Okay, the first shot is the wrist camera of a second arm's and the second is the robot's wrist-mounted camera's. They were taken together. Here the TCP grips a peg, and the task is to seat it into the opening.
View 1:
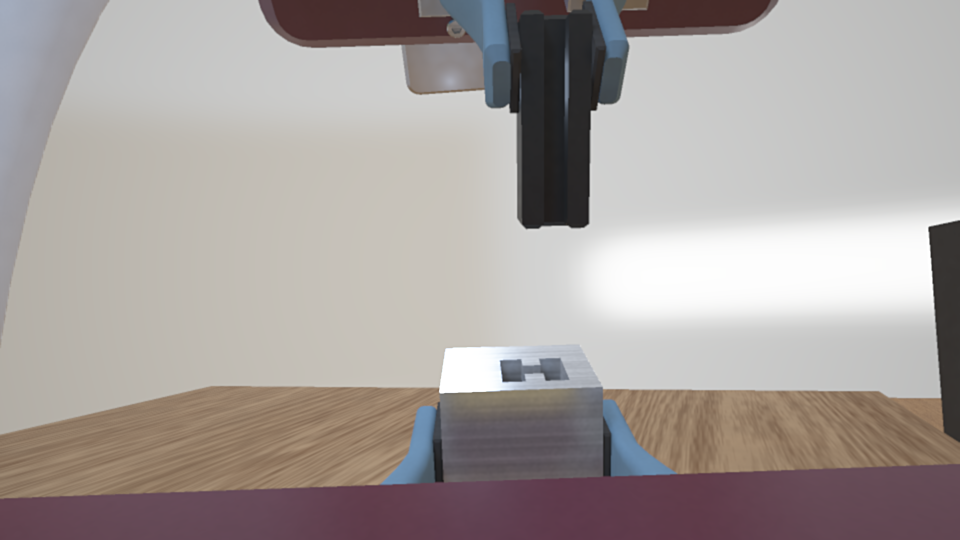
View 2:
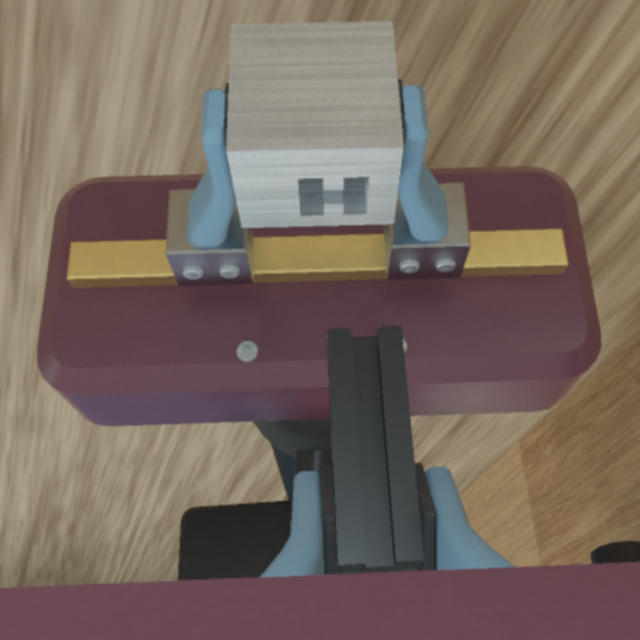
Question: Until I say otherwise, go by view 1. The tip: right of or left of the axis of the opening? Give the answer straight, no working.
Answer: right

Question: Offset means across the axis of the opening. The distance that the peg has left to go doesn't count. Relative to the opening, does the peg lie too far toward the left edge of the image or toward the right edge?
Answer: It lies too far toward the right edge.
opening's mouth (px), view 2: (333, 197)
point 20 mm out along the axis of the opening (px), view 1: (530, 262)

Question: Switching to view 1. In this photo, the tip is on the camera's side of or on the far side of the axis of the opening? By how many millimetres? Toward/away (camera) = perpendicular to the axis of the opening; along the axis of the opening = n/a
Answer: far side, 0.4 mm

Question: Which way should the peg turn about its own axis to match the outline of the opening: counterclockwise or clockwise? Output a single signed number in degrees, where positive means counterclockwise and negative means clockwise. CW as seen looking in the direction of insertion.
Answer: 0
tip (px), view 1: (551, 225)

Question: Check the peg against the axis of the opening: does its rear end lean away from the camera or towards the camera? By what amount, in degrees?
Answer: 0°
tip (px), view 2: (363, 339)
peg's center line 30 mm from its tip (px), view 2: (376, 537)
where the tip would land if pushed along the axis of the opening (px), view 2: (355, 196)
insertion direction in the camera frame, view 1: [0.03, 0.98, 0.18]
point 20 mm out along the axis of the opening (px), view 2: (337, 302)
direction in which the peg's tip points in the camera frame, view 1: [0.02, 0.98, 0.18]
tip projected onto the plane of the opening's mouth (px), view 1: (553, 368)
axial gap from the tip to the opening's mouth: 26.6 mm
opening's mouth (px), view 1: (532, 369)

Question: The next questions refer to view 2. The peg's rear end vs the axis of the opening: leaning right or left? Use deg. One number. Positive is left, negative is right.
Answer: -1

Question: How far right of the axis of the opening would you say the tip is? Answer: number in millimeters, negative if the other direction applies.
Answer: 3.8
